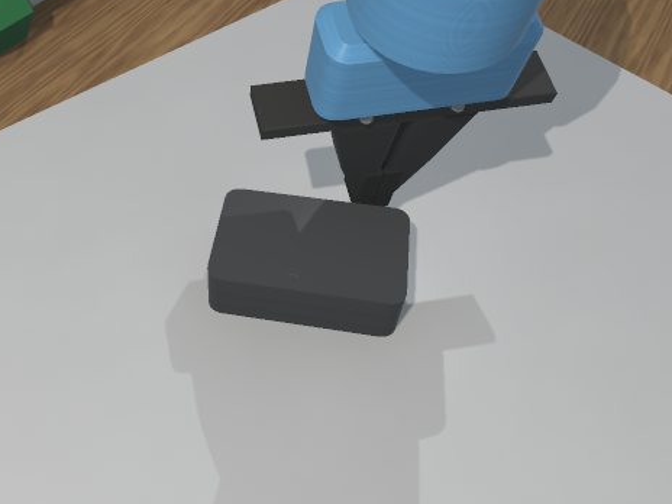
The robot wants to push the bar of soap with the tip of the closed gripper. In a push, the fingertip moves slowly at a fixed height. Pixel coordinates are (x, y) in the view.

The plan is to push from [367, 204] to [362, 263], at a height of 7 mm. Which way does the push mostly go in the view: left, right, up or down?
down

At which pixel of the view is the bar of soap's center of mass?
[308, 260]

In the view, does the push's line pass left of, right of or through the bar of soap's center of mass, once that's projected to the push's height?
Right of it

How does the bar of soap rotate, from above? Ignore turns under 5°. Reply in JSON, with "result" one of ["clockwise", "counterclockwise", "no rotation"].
{"result": "clockwise"}
